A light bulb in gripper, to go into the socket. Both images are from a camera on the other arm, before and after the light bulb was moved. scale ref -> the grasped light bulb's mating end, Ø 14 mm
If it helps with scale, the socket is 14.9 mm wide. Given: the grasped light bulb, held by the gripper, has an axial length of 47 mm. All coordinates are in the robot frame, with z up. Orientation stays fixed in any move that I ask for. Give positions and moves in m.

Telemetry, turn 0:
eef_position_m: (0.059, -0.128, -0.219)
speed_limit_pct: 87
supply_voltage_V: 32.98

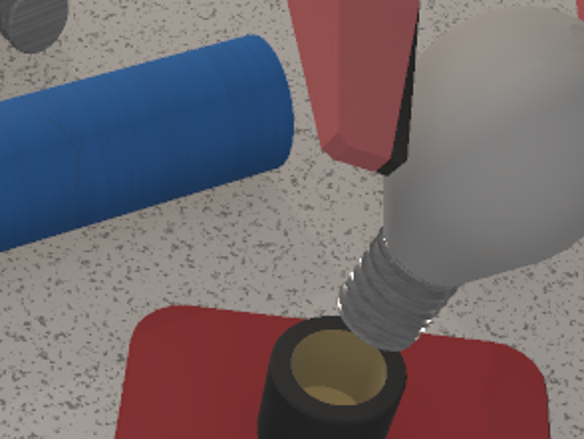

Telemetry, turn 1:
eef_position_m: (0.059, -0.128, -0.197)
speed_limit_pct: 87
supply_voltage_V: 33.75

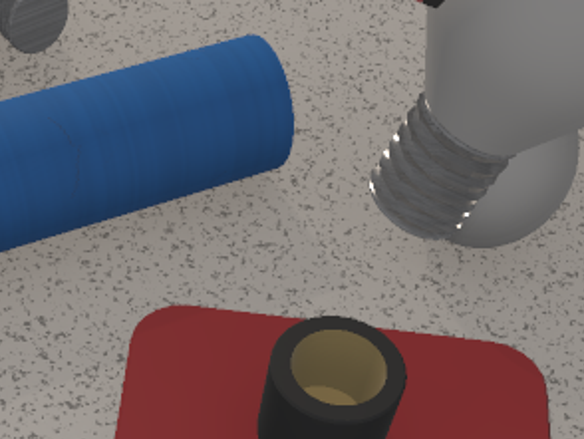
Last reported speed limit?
87%

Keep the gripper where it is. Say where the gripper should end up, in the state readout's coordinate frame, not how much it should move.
(0.059, -0.128, -0.197)
